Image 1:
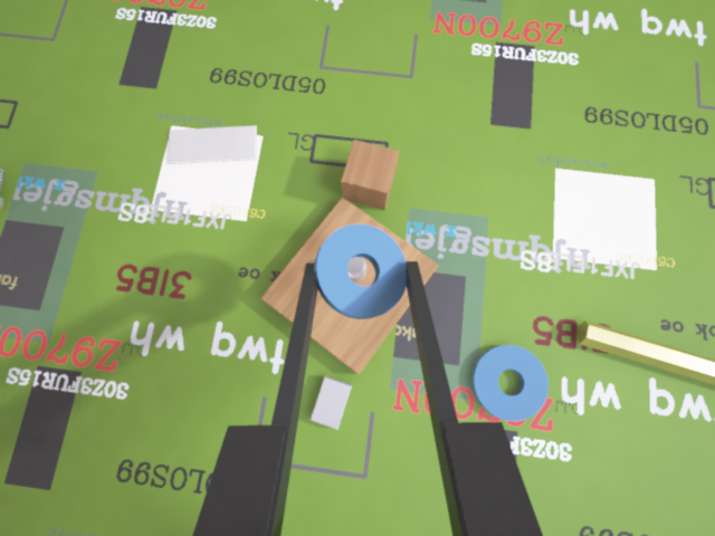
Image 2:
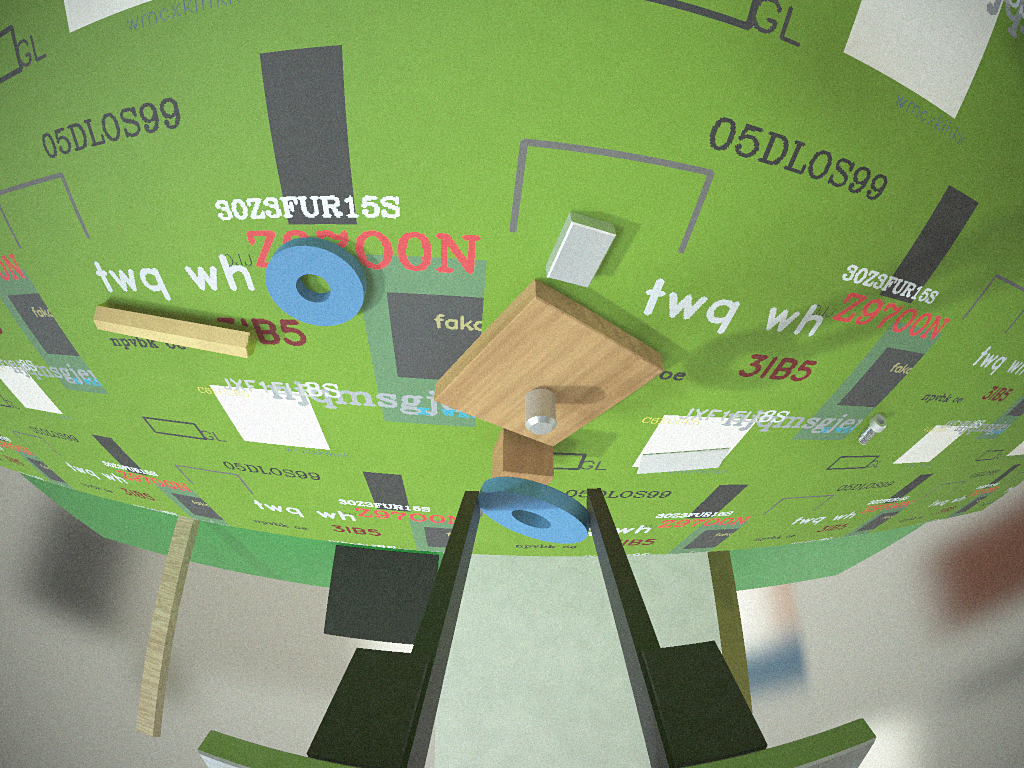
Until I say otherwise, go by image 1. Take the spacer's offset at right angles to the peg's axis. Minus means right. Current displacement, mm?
-3.4 mm

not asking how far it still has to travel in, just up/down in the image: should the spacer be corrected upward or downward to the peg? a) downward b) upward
b

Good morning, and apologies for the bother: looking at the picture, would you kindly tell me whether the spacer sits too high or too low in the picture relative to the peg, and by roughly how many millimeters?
Too low, by 13.6 mm

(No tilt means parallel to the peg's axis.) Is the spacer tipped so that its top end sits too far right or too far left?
right
